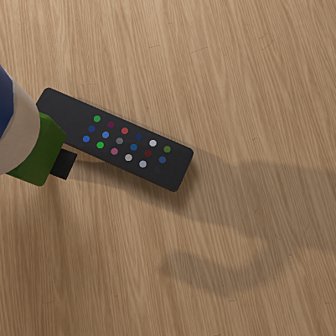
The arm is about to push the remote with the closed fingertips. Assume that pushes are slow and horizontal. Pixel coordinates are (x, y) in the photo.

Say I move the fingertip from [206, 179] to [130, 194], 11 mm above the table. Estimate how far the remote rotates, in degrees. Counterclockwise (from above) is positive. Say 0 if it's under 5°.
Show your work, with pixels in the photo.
In the photo, it goes mostly left.
The center of mass is at [110, 139].
The push's line passes below the center of mass.
Pushing left, below the center of mass, turns it clockwise.
Answer: -21
